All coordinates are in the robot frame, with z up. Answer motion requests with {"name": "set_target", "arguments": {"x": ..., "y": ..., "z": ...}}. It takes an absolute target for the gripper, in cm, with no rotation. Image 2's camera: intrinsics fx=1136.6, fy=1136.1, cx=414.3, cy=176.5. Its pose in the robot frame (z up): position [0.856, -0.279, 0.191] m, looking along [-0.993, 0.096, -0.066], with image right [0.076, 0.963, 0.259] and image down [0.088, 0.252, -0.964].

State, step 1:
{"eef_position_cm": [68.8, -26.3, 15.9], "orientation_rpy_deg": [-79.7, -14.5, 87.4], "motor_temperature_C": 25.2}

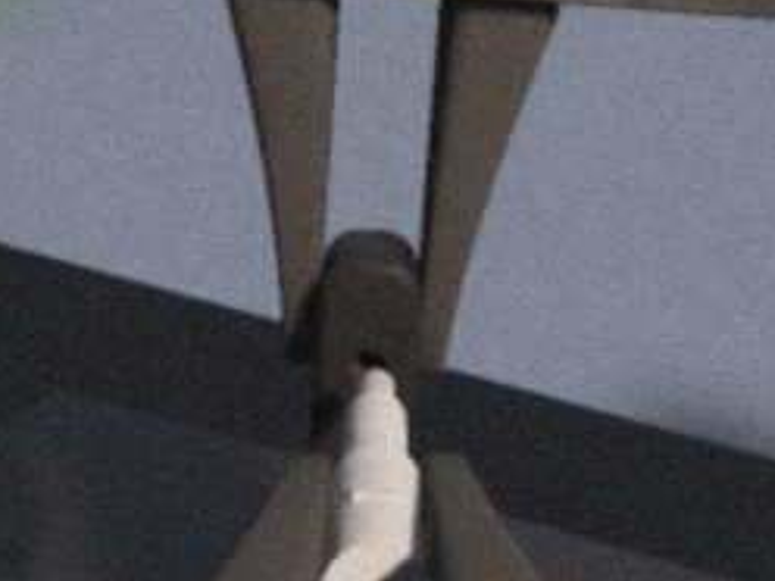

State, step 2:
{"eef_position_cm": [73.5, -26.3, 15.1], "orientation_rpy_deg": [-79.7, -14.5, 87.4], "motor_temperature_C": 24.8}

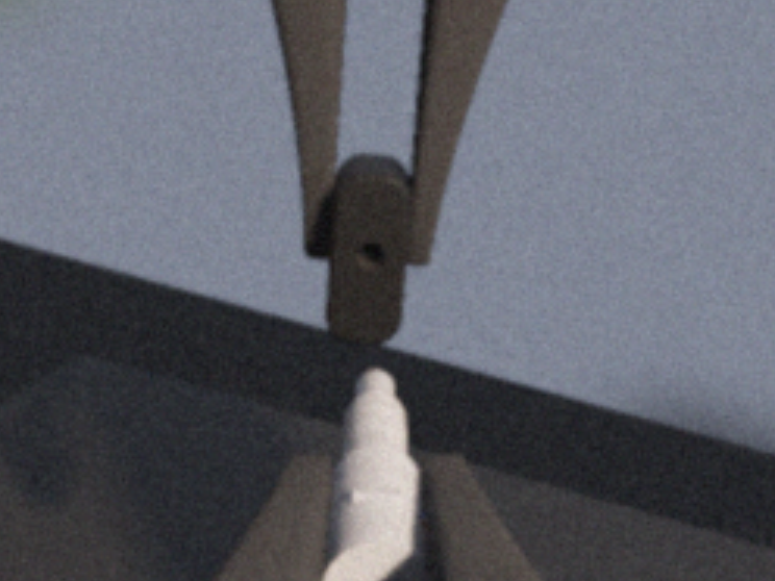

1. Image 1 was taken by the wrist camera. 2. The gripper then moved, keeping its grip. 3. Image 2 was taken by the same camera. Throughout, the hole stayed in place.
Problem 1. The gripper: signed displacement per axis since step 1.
[4.7, 0.0, -0.8]
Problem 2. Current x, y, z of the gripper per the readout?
[73.5, -26.3, 15.1]
